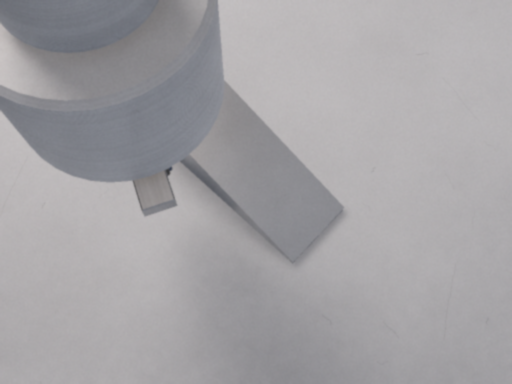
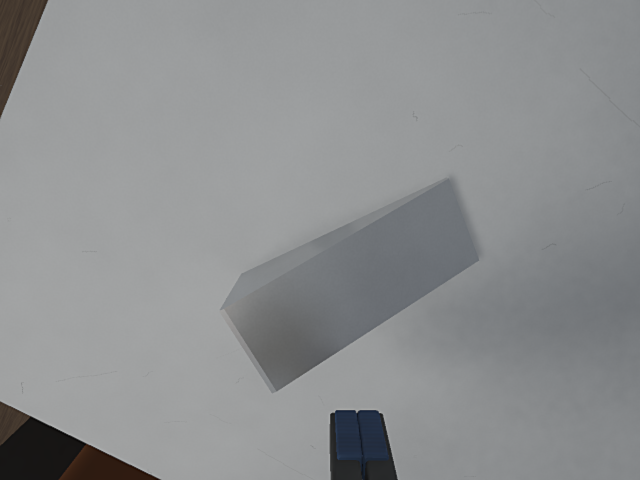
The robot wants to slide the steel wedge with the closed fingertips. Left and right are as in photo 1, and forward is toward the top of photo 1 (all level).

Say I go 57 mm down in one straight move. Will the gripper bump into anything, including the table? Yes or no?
Yes
